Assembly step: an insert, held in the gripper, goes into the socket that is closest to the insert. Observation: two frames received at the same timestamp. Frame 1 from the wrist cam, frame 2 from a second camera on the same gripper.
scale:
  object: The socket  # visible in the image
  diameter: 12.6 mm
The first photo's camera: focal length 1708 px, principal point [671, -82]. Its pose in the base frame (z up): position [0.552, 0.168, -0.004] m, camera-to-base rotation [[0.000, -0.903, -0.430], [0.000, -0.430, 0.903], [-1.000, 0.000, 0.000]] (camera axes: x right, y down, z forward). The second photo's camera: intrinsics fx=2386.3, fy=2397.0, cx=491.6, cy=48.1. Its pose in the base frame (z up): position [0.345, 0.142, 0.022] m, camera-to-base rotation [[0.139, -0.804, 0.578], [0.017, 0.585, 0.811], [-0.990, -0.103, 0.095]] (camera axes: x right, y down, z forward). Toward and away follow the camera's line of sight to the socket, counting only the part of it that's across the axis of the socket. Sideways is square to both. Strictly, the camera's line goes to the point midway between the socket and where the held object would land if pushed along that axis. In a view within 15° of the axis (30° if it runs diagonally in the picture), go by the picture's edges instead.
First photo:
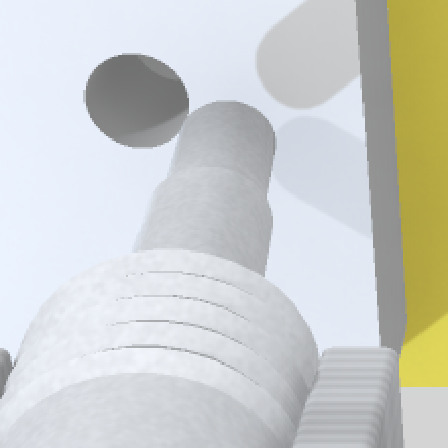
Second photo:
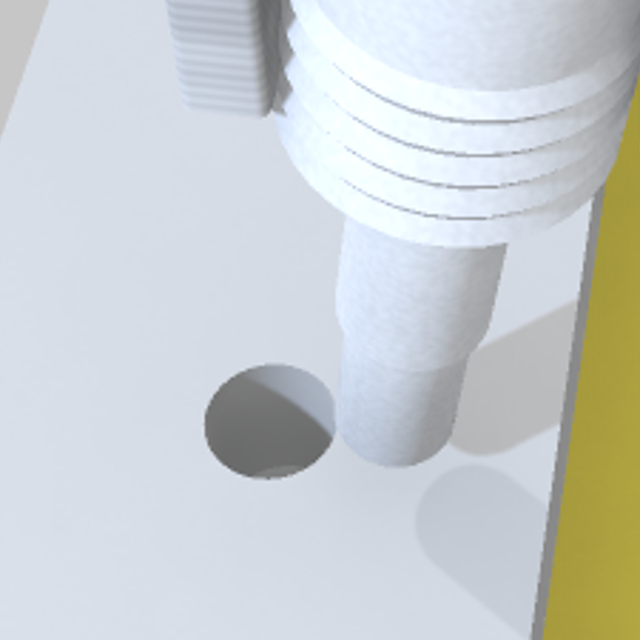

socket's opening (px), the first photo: [137, 101]
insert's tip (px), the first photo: [228, 140]
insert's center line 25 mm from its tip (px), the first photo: [200, 254]
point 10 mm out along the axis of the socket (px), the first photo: [111, 140]
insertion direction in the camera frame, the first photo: [0.00, -0.35, 0.94]
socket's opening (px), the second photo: [270, 420]
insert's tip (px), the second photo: [393, 416]
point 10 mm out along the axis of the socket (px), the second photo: [262, 361]
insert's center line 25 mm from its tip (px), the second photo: [421, 260]
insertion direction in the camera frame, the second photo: [0.00, 0.65, 0.76]
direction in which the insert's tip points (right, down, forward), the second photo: [-0.12, 0.63, 0.76]
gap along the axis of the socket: 6.4 mm
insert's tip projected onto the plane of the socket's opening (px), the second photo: [396, 453]
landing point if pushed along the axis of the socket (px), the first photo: [241, 115]
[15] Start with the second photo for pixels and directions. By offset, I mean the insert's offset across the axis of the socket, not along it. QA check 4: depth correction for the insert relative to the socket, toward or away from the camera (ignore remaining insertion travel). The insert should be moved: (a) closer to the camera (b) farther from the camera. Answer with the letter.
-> b
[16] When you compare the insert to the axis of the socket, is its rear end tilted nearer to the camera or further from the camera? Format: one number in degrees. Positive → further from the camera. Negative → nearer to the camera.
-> -2
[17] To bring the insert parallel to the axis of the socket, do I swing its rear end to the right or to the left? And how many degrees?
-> 7 degrees left
